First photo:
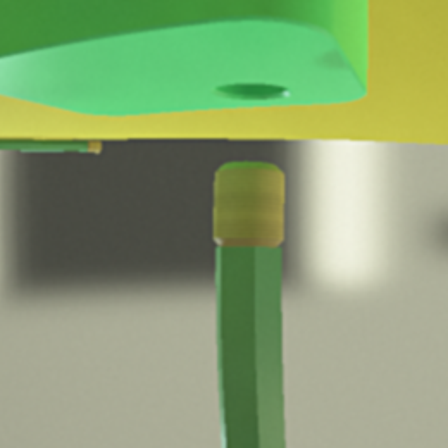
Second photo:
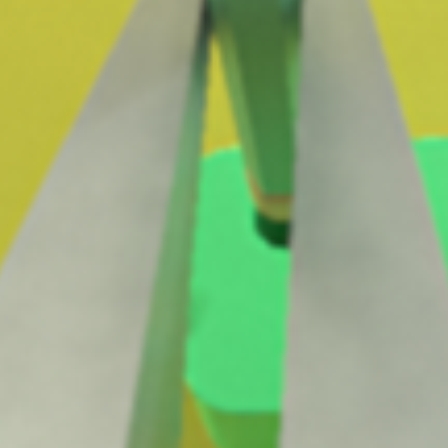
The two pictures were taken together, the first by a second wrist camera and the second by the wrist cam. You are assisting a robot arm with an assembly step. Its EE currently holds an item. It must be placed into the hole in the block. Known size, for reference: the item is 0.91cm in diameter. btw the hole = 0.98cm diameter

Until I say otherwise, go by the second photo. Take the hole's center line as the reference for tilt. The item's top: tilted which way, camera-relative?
Toward the camera.

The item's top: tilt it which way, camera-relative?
Away from the camera.

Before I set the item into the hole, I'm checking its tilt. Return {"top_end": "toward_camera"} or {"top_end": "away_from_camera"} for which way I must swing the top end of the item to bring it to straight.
{"top_end": "away_from_camera"}
